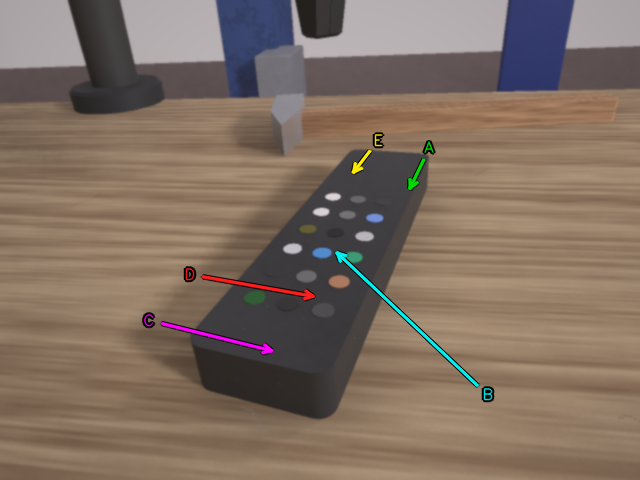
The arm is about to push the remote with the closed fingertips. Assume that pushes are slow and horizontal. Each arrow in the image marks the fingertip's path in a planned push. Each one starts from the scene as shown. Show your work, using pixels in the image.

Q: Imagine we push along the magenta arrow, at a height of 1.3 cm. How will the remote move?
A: Center of mass: (345, 238)
Path: (162, 323) to (271, 350)
Looking along the push, its line passes 7.6 cm right of the center of mass.
Pushing on the right turns it counterclockwise.
Answer: It slides, and turns counterclockwise by about 15° (seen from above).

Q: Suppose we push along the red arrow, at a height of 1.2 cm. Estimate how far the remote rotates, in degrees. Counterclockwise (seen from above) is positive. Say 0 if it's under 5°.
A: Center of mass: (345, 238)
Path: (203, 276) to (312, 296)
Looking along the push, its line passes 4.6 cm right of the center of mass.
Pushing on the right turns it counterclockwise.
Answer: 18
